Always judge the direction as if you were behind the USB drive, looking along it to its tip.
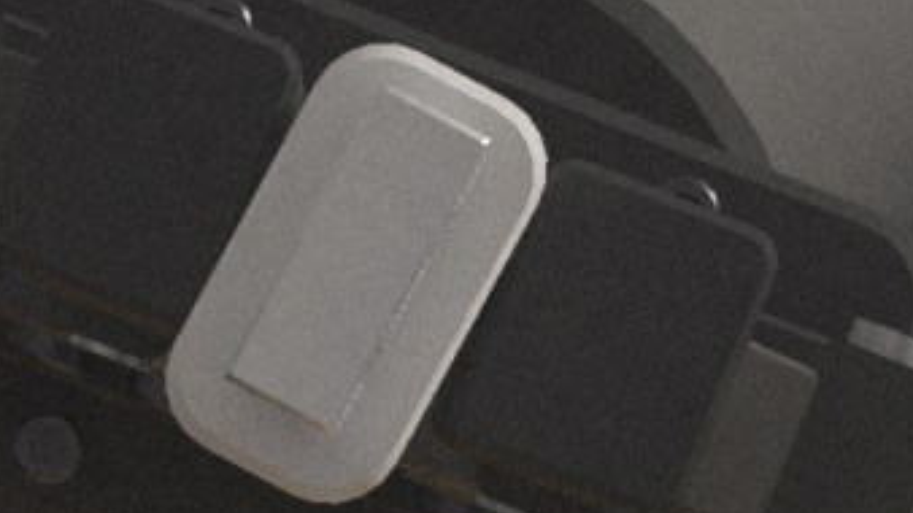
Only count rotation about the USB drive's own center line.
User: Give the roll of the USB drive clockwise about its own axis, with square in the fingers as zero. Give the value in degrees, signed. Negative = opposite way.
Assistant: -7

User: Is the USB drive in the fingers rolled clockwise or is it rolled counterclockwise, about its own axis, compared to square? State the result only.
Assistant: Counterclockwise
